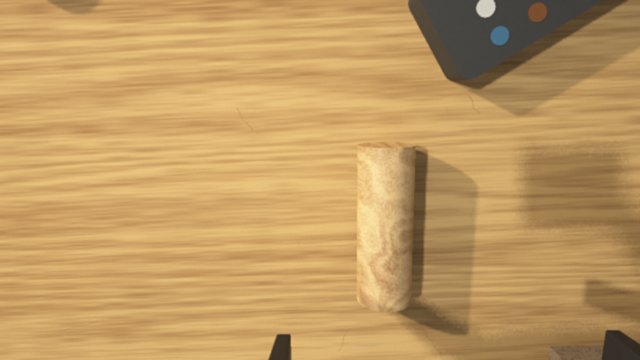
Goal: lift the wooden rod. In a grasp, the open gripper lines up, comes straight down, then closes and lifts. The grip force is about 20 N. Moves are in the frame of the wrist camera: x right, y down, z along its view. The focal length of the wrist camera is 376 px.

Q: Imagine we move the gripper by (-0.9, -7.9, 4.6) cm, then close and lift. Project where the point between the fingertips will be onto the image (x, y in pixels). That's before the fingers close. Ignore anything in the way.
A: (388, 117)

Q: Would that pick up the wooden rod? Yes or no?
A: No

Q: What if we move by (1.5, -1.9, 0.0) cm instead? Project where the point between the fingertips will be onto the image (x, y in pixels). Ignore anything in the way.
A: (495, 289)

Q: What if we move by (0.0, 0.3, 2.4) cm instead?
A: (424, 328)

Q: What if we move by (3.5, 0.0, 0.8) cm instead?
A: (545, 339)
